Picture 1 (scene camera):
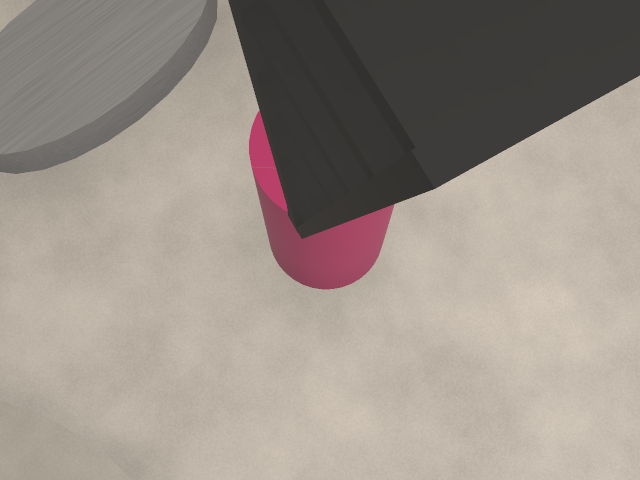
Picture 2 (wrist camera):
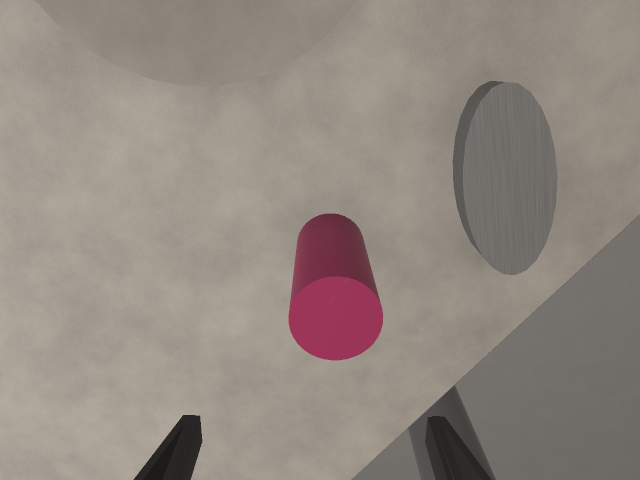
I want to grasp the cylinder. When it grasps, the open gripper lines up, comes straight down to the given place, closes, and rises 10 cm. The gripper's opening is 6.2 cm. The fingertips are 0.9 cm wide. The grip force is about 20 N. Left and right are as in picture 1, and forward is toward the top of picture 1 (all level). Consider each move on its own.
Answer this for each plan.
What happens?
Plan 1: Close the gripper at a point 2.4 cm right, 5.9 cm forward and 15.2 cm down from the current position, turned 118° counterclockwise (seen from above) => A finger hits the cylinder on the way in.
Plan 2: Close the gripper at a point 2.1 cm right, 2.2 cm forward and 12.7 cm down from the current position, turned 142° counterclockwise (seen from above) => It's held firmly, and lifts cleanly.
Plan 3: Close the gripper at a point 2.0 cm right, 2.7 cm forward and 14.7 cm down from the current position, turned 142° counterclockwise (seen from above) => It's held firmly, and lifts cleanly.
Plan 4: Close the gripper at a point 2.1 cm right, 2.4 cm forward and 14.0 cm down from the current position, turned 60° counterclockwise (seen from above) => It's held firmly, and lifts cleanly.
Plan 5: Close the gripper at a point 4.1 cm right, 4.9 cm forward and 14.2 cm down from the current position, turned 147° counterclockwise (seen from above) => A finger hits the cylinder on the way in.
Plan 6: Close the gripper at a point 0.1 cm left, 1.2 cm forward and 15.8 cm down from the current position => It slips out as the fingers close.
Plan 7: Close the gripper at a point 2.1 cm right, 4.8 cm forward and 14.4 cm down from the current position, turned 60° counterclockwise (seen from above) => A finger catches its edge, and pushes it aside.
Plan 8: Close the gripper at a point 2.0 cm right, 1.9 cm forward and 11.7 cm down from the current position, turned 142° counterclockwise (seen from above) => It's held firmly, and lifts cleanly.
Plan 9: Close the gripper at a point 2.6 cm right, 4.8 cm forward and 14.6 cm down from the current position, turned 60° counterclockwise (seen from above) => It slips out as the fingers close.
